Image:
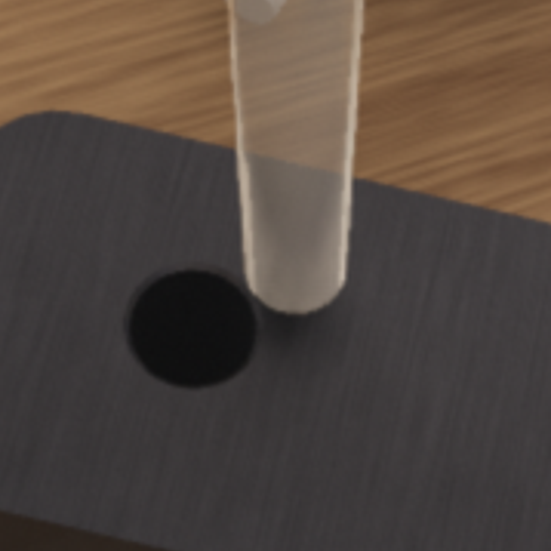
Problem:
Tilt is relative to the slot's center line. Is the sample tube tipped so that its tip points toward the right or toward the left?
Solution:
Its tip points toward the right.

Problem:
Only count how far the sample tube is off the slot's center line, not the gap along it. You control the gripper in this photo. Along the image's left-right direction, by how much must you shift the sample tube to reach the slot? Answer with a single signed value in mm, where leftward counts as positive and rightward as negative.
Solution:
+11.3 mm

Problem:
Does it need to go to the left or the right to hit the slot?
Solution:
left

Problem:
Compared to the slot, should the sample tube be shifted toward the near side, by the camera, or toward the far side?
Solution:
Toward the near side, 5.6 mm.

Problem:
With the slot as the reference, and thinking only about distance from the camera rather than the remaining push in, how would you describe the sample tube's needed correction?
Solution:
Closer to the camera
